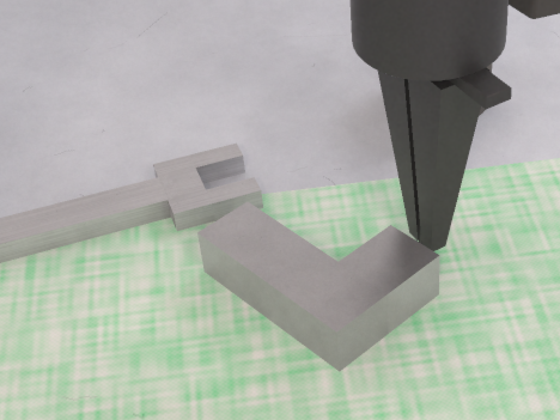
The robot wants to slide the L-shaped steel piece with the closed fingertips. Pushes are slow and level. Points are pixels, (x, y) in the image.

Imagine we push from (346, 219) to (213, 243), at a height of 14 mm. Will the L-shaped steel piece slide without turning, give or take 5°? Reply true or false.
false
